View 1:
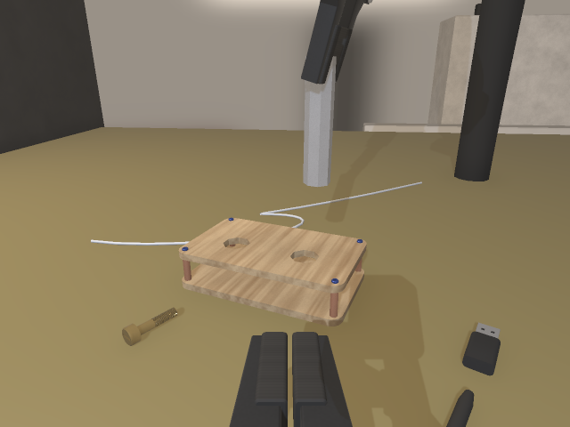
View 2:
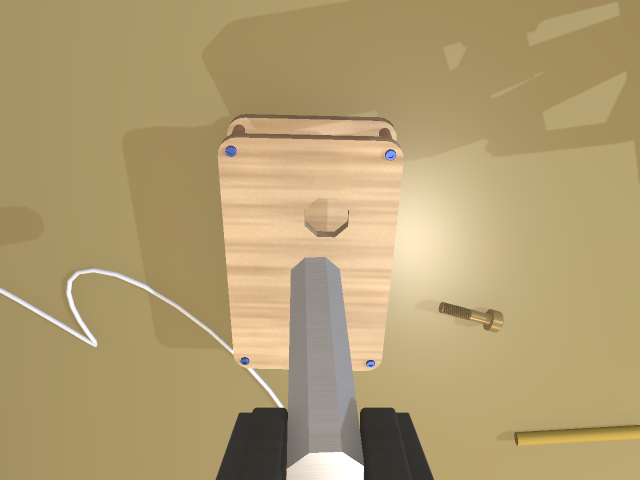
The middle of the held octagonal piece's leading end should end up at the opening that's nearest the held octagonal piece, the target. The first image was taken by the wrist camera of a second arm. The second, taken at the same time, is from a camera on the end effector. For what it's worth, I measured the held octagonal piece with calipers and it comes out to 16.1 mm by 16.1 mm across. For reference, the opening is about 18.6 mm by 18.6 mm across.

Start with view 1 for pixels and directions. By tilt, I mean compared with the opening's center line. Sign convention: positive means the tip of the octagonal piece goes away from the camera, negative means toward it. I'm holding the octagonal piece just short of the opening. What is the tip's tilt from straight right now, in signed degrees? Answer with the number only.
3
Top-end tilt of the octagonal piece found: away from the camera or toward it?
The top end is tilted 3° toward the camera.
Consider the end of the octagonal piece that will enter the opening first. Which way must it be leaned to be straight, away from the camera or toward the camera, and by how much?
Toward the camera, 3°
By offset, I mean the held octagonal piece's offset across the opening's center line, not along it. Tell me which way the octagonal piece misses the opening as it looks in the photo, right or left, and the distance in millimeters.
Right, 6.9 millimeters
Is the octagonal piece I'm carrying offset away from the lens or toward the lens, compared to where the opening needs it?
It's offset away from the lens.
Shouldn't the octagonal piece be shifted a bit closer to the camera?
Yes
